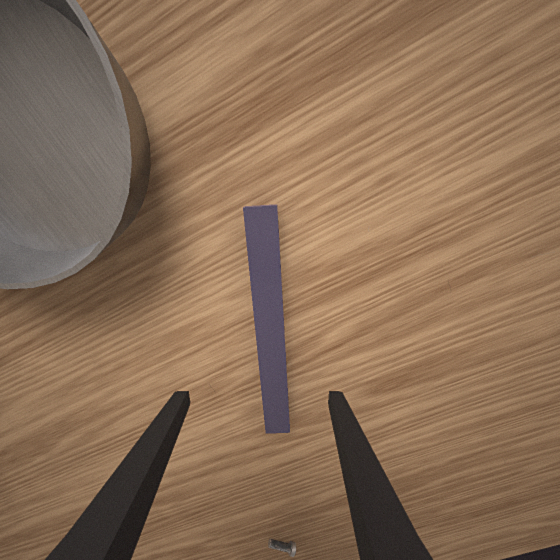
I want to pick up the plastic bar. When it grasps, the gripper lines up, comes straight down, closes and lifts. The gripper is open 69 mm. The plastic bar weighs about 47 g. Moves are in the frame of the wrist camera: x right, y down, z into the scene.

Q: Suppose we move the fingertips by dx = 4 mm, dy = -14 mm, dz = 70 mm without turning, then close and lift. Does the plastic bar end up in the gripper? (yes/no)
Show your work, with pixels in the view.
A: Open fingertips: (226, 336) and (316, 337)
Their height above the table: 8 mm
Way in: clear.
The fingers overlap it by 4 mm from their tips.
Width at the pads: 21 mm
Once gripped, the pads press on it head-on.
Weight: about 47 g
Center of mass: (270, 334), 1 mm horizontally from the middle of where it's gripped
The pads can hold that.
Answer: yes

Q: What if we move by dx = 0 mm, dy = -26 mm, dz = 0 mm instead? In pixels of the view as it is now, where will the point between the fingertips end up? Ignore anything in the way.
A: (259, 345)

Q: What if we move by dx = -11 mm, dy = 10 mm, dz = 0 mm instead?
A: (237, 416)

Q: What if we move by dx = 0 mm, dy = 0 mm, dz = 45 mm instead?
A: (264, 365)

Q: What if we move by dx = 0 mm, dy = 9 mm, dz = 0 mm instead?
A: (259, 414)

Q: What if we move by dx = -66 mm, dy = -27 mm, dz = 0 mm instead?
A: (126, 342)

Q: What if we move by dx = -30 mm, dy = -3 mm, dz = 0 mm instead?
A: (197, 391)

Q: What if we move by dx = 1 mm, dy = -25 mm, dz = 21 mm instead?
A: (263, 336)

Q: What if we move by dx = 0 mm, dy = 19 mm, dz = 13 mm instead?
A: (261, 419)
